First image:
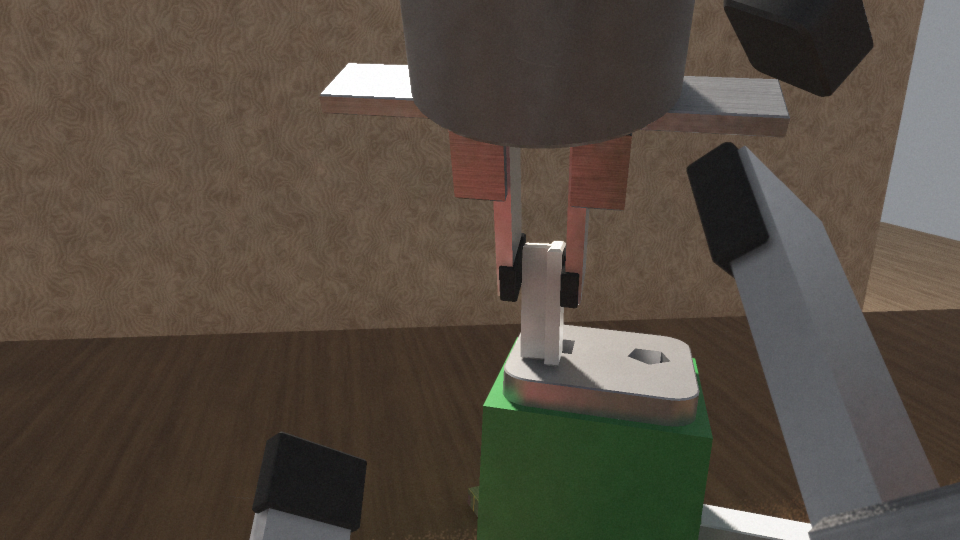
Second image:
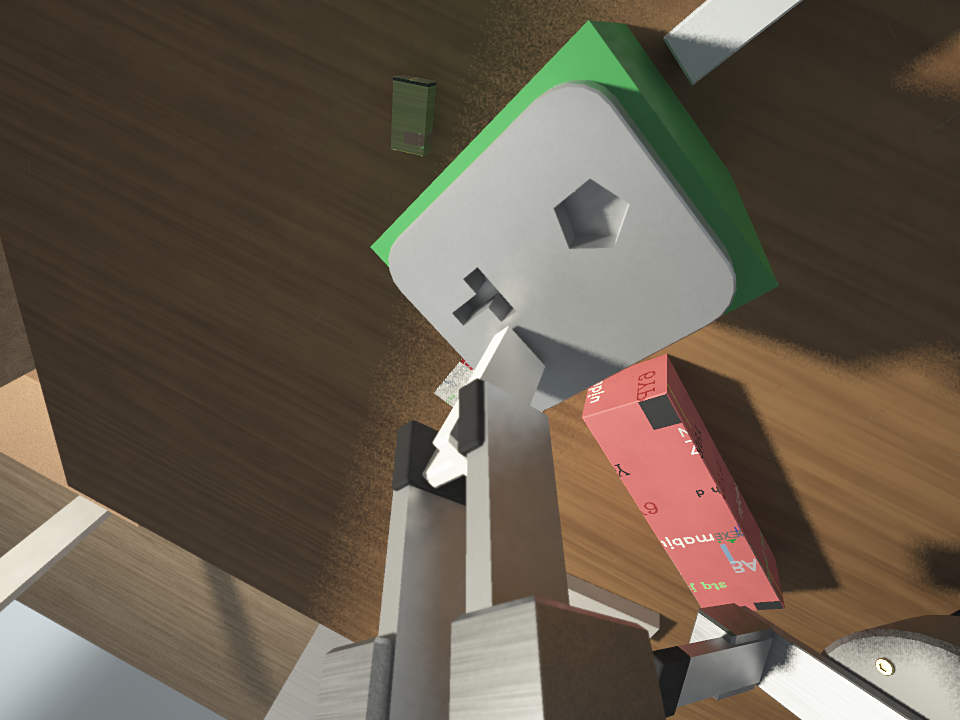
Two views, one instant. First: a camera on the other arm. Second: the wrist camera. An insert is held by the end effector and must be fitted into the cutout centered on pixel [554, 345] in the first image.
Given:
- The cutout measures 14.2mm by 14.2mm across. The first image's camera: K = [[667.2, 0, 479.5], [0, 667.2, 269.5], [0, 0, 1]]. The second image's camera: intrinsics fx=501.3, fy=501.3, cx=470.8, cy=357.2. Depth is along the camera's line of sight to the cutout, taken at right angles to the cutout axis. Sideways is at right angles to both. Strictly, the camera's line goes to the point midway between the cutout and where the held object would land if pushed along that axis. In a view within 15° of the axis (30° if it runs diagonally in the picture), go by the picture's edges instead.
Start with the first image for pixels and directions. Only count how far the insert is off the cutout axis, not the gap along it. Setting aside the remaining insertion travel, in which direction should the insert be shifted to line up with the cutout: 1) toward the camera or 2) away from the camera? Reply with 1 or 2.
2
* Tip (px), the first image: (540, 358)
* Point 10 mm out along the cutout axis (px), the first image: (556, 319)
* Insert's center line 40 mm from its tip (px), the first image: (543, 248)
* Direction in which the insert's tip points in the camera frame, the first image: [0.00, 0.97, 0.26]
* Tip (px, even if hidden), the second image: (508, 357)
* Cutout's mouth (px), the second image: (476, 304)
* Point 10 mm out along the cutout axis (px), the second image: (463, 323)
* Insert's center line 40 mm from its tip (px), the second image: (451, 468)
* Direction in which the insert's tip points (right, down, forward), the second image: [0.33, -0.55, 0.77]
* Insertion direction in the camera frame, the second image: [0.31, -0.52, 0.79]
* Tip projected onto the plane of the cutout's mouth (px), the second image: (508, 356)
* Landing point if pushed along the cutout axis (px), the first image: (540, 359)
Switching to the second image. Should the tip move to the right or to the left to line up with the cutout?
Left
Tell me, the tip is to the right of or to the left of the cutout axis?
Right
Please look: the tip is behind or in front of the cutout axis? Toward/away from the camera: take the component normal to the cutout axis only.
Behind
